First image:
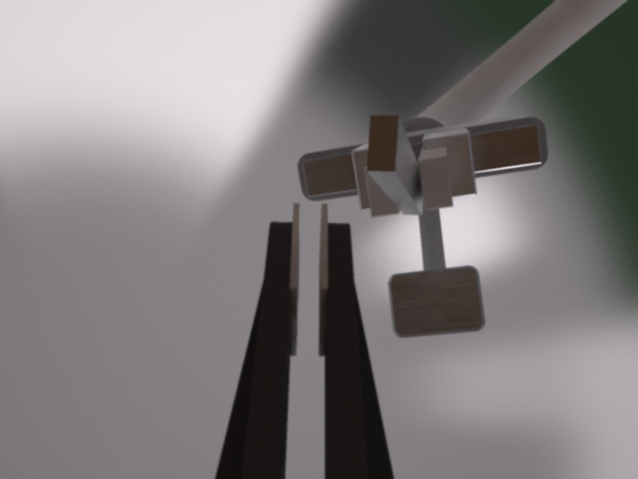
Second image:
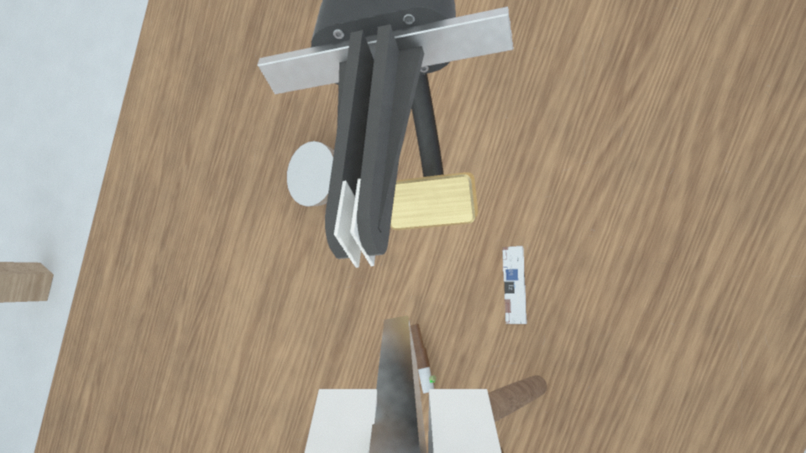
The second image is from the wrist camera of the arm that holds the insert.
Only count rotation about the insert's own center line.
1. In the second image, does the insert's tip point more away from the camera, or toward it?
away
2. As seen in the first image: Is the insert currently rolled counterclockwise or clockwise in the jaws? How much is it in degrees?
clockwise, 10°
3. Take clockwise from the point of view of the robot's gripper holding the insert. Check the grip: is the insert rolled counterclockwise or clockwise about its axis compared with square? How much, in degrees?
counterclockwise, 10°
